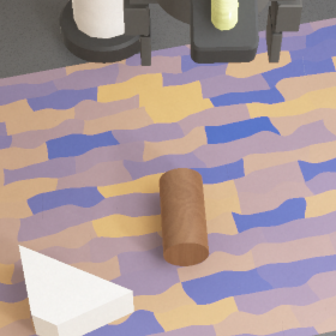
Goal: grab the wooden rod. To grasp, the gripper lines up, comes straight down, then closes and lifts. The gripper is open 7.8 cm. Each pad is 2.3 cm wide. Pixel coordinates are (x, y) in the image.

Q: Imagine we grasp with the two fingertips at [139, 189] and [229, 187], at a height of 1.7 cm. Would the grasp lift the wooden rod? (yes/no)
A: yes
